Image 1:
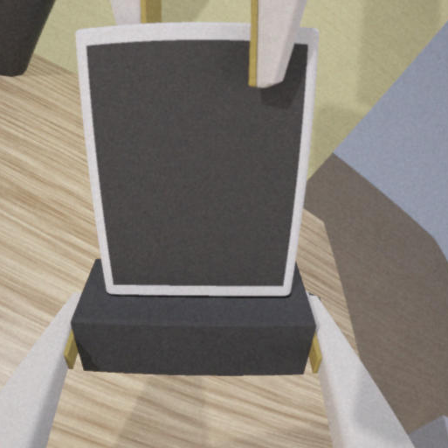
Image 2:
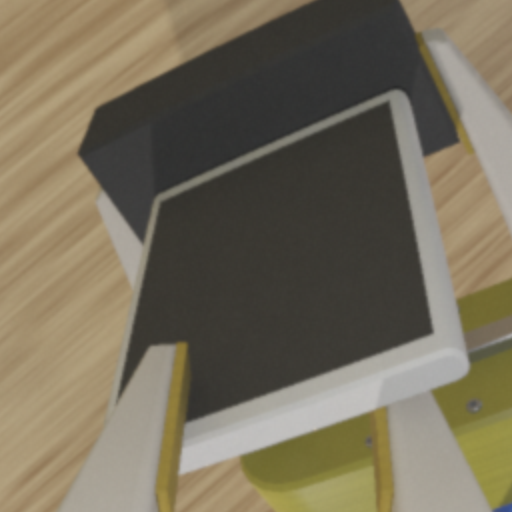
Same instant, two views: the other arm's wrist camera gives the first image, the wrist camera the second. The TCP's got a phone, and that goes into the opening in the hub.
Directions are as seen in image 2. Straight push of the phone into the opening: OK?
Yes. It's lined up and straight, so slide it straight in.
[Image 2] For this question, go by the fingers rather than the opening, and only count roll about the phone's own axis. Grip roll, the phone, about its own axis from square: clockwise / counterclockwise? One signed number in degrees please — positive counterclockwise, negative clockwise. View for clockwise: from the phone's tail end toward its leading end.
26
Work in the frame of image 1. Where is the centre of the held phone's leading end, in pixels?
[198, 290]
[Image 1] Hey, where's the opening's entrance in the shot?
[199, 291]
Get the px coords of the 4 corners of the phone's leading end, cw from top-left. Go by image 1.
[112, 285], [285, 286], [287, 295], [109, 294]
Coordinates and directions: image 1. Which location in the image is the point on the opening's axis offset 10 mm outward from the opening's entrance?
[199, 269]
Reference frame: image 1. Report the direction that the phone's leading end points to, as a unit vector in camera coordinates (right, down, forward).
[0.01, 0.83, 0.55]
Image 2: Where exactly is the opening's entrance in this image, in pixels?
[278, 152]
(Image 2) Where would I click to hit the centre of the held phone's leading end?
[277, 153]
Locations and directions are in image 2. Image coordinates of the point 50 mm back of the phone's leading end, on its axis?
[273, 271]
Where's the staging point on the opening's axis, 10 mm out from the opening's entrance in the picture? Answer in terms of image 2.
[278, 172]
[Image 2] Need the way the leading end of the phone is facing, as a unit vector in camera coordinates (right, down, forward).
[0.03, -0.61, 0.79]
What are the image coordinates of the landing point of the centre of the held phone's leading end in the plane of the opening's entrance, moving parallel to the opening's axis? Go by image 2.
[277, 153]
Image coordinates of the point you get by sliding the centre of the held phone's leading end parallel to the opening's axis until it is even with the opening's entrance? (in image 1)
[198, 291]
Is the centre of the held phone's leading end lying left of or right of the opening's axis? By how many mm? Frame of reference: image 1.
0 mm
